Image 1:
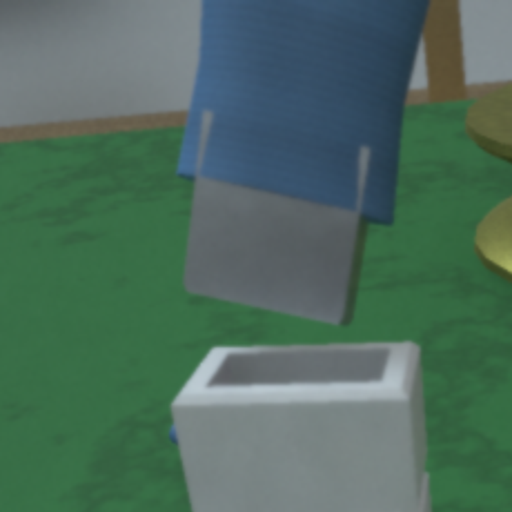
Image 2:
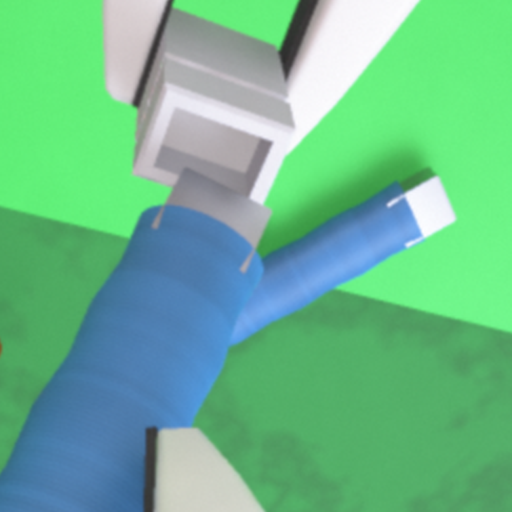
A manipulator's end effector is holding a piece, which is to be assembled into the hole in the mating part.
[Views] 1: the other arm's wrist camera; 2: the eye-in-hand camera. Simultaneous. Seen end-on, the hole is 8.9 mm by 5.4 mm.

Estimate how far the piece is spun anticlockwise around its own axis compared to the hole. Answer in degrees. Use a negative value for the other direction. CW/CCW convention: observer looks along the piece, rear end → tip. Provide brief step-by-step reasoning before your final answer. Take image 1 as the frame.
Across its tip, its midline runs from [198, 293] to [343, 325]
Matched to the hole, that would run from [197, 293] to [343, 325]
So it's rolled about 0°
Answer: 0

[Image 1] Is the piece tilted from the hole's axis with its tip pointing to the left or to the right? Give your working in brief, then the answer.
Tip at [270, 309]
10 mm back along its center line: [299, 107]
If it were straight, that would be at [240, 99]
The difference has a component of 58.6 px to the right
At about 20.36 px/mm, that's 58.6 / 20.36 = 2.9 mm
Its rear end leans asin(2.9 / 10) = 17° that way, so its tip points to the left
Answer: left

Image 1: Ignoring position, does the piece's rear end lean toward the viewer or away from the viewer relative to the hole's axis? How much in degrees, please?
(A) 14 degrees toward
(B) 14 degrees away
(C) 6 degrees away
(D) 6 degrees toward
B

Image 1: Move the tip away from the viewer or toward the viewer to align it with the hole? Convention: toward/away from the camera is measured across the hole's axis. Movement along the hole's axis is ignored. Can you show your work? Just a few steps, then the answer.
Image 1: tip at [270, 309], hole at [301, 366]
Image 2: tip at [219, 207], hole at [212, 154]
Let g be the gap along the axis, d the offset away from image 1's camera, and s the offset to the right in image 1
s ≈ -1.2 mm
In image 1 it looks 3.1 mm out along the axis: 0.95 g + 0.3 d = 3.1
In image 2 it looks 4.4 mm out along the axis: 0.38 g + 0.9 d - 0.22 s = 4.4
Solving: g = 2.1 mm, d = 3.7 mm
Answer: toward
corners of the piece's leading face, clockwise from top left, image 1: [186, 291], [208, 295], [347, 326], [337, 324]
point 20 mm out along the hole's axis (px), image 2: [221, 267]
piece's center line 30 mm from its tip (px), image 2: [92, 463]
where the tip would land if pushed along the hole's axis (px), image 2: [219, 197]
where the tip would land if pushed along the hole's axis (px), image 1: [276, 347]
